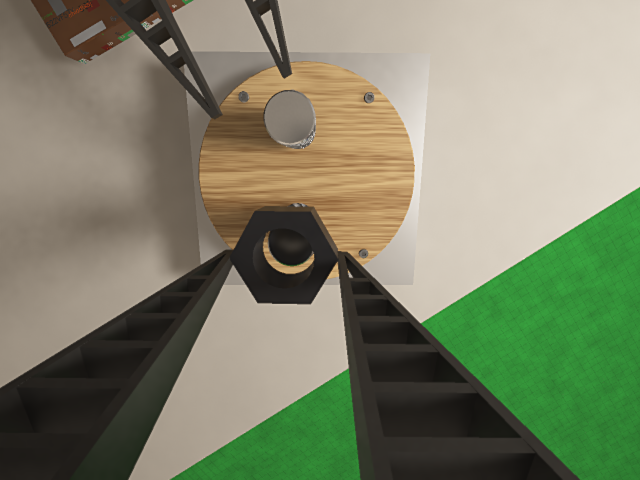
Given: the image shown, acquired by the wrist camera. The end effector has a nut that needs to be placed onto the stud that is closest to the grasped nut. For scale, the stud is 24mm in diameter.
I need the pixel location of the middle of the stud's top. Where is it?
(291, 244)
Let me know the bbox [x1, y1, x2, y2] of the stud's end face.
[268, 222, 313, 265]
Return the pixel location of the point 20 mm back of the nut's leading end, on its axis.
(283, 258)
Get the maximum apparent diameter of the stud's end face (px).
45 px
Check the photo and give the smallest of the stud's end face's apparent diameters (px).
43 px
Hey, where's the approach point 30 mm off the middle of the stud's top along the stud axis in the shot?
(285, 263)
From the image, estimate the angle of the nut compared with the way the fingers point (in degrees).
10°
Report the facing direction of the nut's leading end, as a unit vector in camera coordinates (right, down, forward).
[0.04, -0.20, 0.98]
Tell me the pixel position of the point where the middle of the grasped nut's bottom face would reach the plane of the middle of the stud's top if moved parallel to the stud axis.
(291, 244)
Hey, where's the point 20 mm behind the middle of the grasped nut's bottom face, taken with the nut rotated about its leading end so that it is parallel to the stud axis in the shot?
(286, 260)
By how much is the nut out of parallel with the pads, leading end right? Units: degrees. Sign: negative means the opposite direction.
3
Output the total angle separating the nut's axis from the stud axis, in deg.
4°
